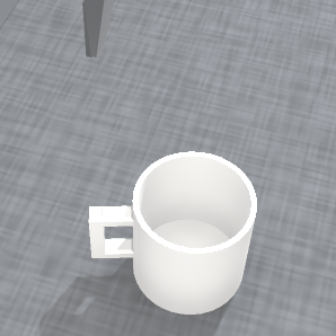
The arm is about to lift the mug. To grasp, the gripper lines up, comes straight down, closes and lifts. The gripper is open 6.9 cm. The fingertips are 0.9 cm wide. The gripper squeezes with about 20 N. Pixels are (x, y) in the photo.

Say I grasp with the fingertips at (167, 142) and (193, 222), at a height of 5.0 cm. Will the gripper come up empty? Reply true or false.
false
